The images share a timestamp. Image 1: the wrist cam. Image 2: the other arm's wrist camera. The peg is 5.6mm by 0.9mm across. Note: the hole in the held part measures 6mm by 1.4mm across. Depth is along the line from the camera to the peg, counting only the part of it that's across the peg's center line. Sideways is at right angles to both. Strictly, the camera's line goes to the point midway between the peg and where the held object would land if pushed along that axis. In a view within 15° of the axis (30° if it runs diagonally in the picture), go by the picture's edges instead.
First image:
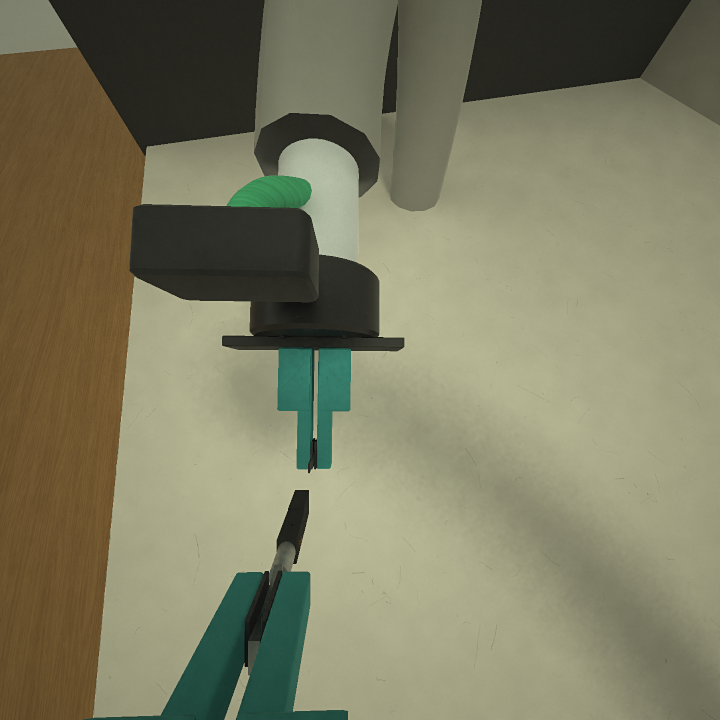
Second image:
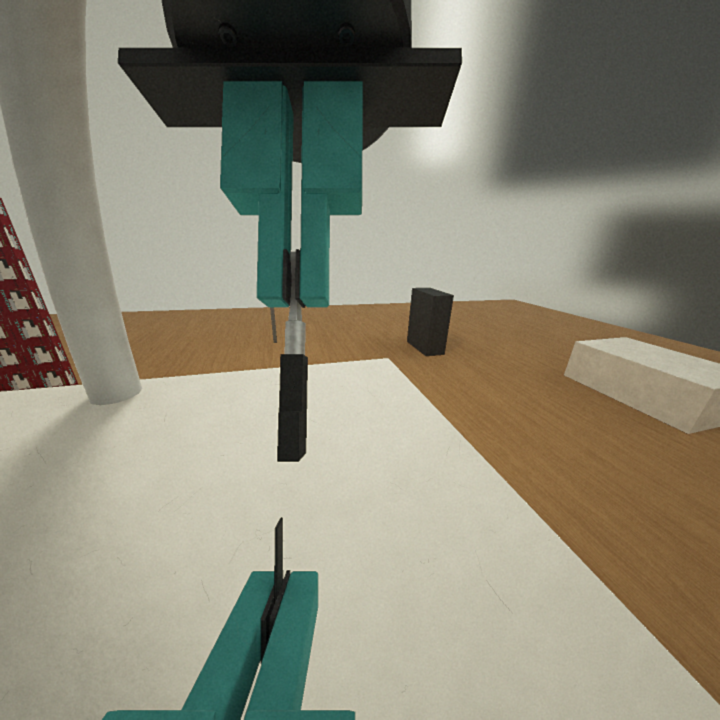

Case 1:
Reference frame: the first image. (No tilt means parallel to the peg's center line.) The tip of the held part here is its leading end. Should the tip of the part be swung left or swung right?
It should be swung right.

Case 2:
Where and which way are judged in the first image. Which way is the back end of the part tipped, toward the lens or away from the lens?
Away from the lens

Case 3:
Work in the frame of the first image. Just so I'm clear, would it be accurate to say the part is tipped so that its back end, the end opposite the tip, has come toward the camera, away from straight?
No

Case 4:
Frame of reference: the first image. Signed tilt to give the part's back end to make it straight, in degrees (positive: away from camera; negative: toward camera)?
-4.9°

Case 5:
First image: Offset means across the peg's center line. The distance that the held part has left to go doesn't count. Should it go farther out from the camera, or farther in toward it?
Farther in toward the camera, 10.1 mm.

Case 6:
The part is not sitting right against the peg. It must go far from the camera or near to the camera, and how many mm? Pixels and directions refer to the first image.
Near to the camera, by 10.1 mm.

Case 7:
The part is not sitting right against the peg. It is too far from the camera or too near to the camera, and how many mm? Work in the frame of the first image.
Too far from the camera, by 10.1 mm.
